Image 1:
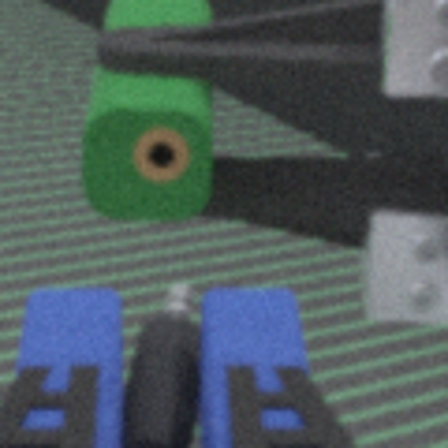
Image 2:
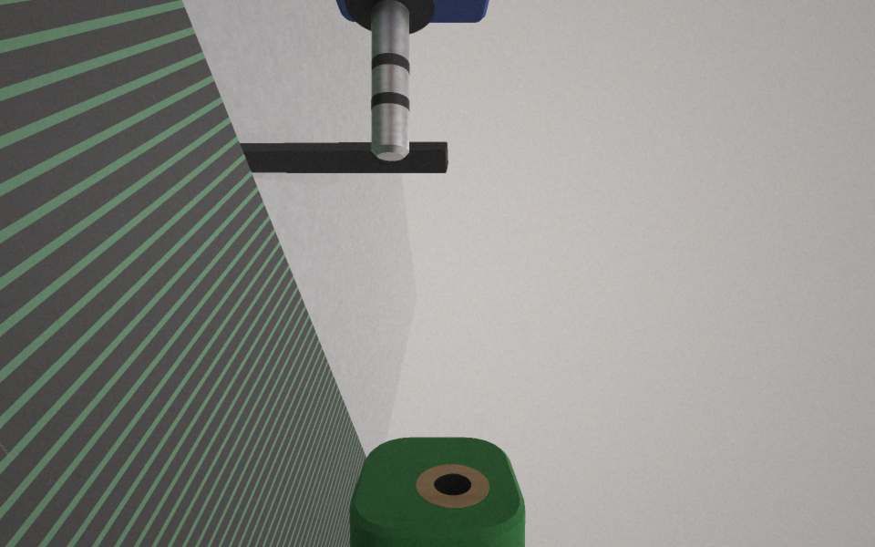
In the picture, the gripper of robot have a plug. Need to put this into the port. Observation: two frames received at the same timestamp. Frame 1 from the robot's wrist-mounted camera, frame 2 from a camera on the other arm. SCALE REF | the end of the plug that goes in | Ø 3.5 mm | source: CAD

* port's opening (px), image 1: [161, 155]
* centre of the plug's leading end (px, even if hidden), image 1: [181, 295]
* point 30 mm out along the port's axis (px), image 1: [155, 239]
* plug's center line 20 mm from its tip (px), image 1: [167, 370]
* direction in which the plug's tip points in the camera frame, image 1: [0.10, -0.47, 0.88]
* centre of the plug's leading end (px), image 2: [390, 156]
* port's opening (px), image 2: [452, 484]
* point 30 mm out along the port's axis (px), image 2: [453, 197]
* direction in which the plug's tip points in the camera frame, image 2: [0.00, 1.00, -0.02]
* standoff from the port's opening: 33 mm
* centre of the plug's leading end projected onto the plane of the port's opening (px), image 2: [392, 505]
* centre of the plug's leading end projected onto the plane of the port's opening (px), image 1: [184, 195]
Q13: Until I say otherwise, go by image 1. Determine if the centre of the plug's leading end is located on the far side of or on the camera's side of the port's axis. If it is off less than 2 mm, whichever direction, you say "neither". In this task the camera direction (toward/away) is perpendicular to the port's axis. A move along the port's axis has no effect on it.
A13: far side
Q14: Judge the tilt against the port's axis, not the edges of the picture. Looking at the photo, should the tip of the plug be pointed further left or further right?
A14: It should be pointed further left.
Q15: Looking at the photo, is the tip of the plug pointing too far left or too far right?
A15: It's pointing too far right.
